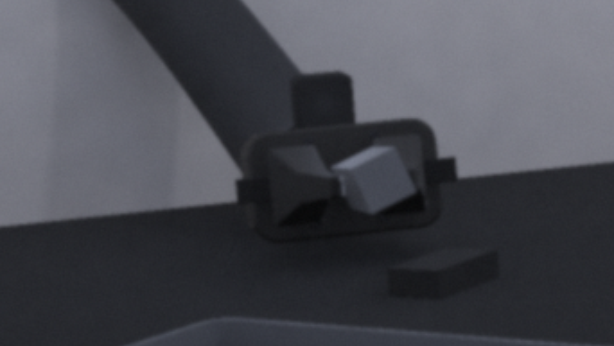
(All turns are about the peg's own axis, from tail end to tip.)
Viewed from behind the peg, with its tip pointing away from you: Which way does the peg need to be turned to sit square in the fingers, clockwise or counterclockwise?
Counterclockwise
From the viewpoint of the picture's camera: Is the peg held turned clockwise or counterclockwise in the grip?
Counterclockwise
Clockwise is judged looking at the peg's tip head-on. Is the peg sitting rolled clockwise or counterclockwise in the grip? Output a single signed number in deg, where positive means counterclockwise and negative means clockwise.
20
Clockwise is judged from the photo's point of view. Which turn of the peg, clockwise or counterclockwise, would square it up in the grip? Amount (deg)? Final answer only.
20° clockwise
